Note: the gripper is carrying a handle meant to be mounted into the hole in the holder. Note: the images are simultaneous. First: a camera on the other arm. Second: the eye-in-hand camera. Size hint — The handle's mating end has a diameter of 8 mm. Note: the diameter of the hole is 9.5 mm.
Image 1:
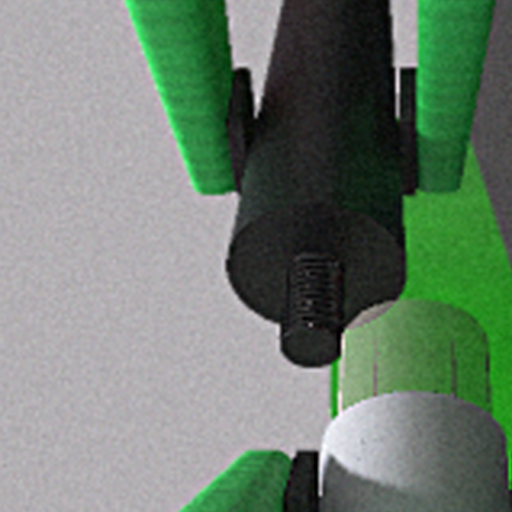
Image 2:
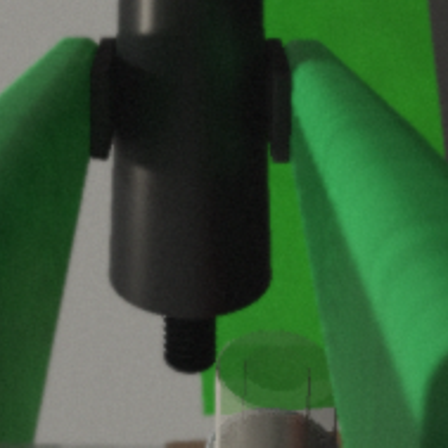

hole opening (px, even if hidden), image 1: (414,344)
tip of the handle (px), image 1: (310,349)
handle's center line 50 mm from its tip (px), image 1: (329,103)
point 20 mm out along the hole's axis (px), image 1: (414,227)
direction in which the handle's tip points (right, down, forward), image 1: [-0.02, 0.69, -0.72]
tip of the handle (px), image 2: (189,358)
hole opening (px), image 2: (277,367)
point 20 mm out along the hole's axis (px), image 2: (280,240)
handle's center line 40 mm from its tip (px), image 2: (190,93)
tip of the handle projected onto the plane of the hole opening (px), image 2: (189,360)
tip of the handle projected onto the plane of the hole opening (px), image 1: (310,351)
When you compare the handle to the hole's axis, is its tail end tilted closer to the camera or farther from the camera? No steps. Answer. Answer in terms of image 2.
farther
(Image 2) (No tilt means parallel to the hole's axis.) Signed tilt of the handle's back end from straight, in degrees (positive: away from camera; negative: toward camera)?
+3°
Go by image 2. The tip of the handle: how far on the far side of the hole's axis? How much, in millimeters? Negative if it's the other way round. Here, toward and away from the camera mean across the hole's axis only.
0.6
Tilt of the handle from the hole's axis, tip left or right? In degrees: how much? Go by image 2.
0 degrees
